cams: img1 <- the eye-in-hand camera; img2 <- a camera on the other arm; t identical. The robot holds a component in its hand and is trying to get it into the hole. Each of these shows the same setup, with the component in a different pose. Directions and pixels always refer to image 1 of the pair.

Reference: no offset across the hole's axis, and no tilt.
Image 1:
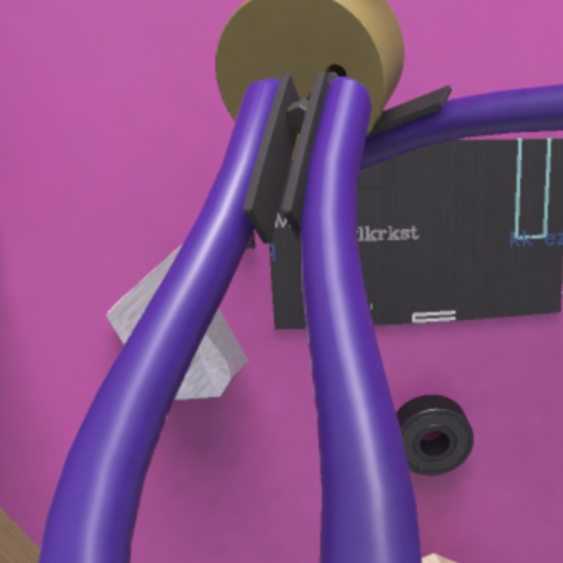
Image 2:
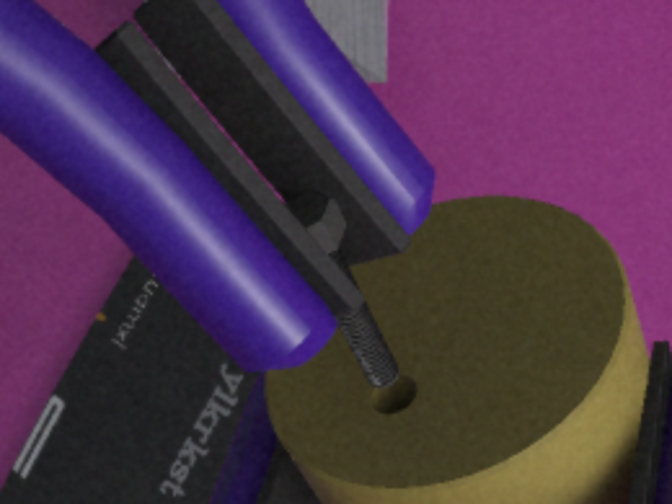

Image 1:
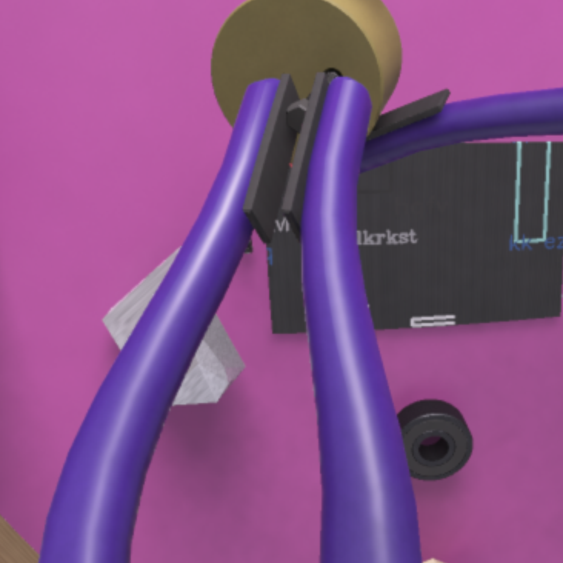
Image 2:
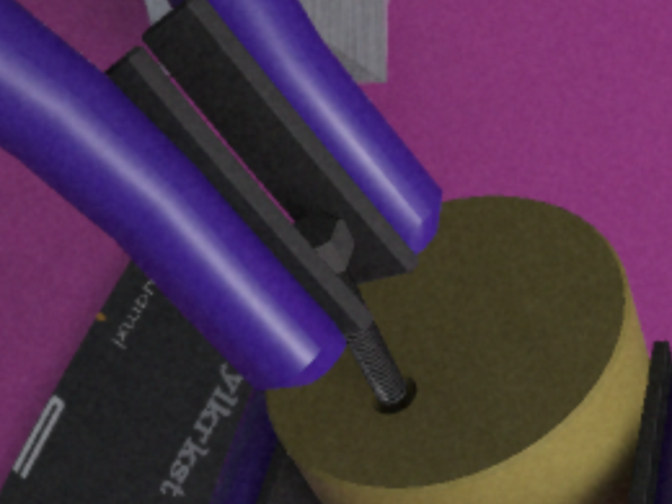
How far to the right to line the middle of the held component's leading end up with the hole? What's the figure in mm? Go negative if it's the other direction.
-0.1

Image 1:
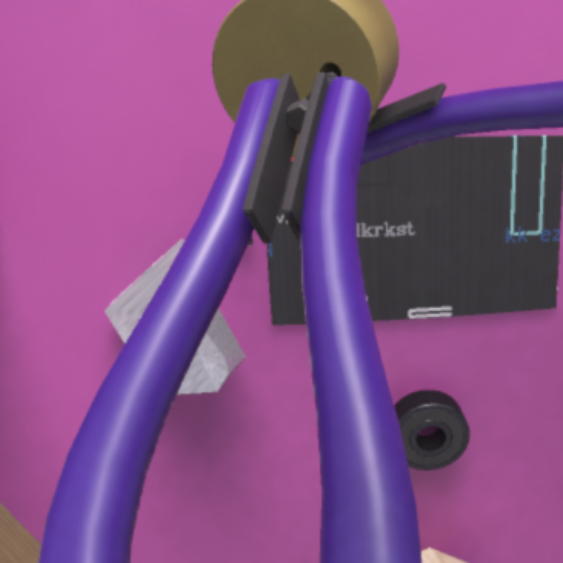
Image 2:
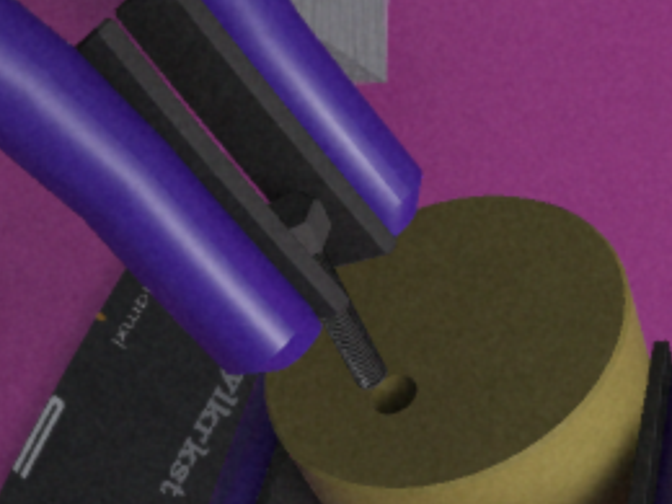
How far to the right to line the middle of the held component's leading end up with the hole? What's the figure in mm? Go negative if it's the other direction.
-1.2

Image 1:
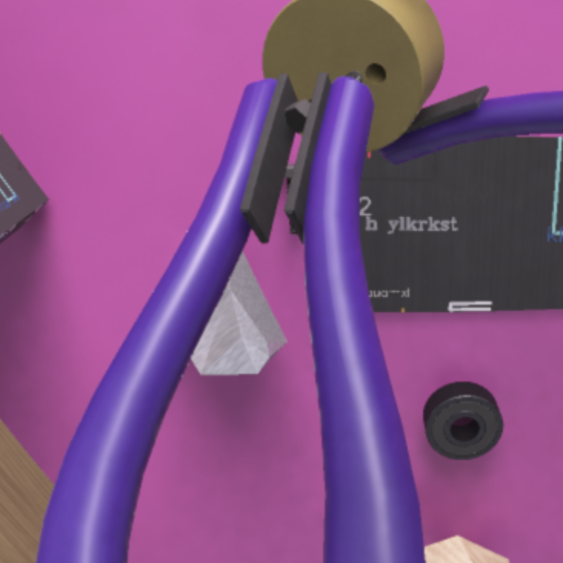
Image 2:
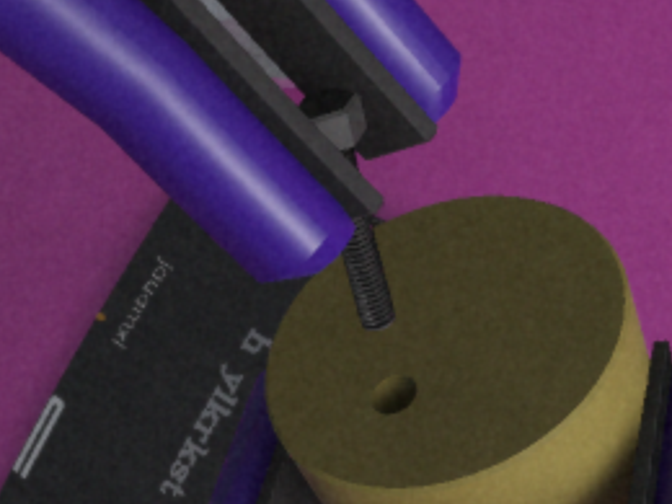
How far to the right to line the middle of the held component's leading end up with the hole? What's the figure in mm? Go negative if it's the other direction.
0.0

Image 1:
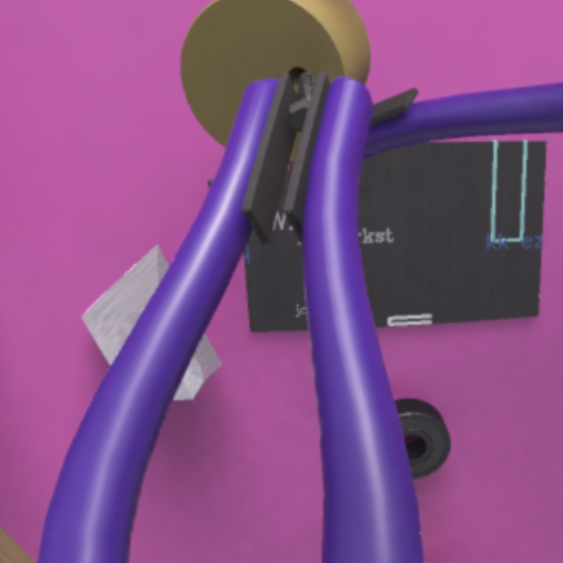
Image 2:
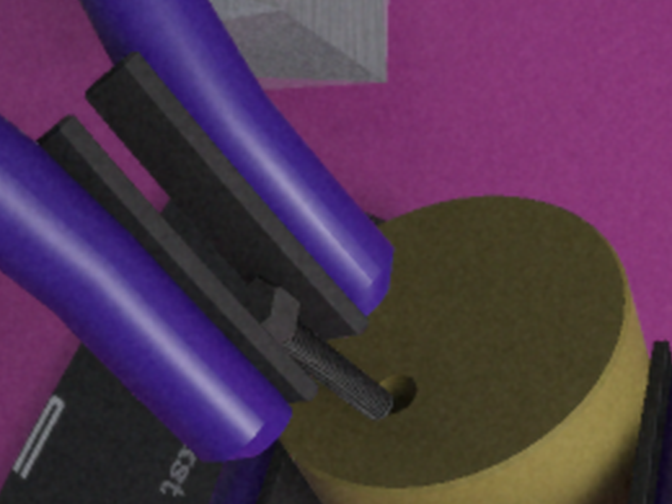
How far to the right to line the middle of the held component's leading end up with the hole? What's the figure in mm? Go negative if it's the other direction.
-1.8

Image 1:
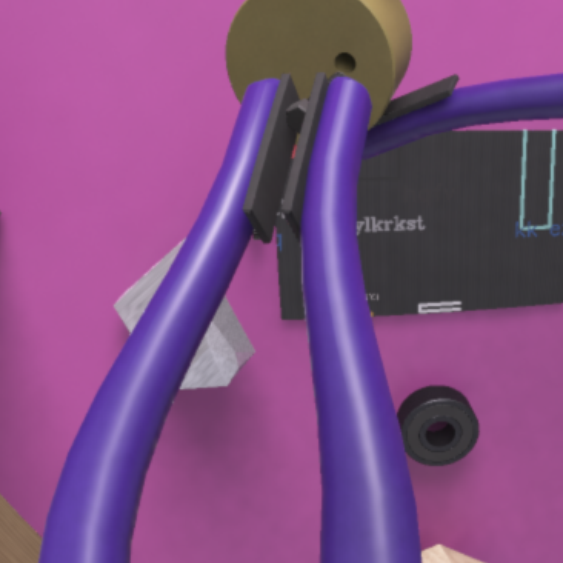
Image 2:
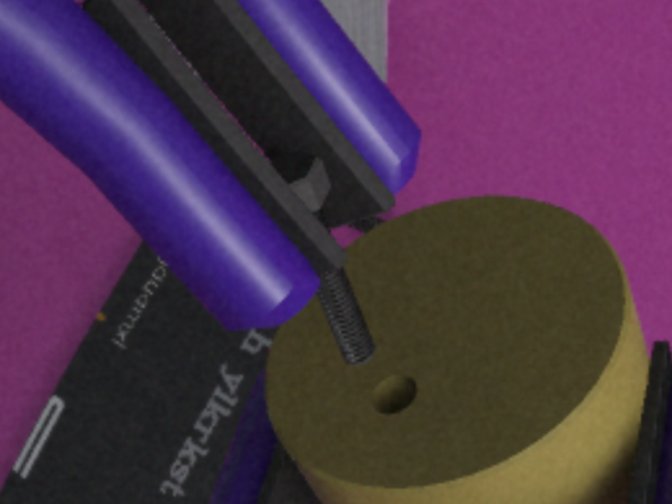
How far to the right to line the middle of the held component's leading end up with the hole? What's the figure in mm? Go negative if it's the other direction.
-0.3
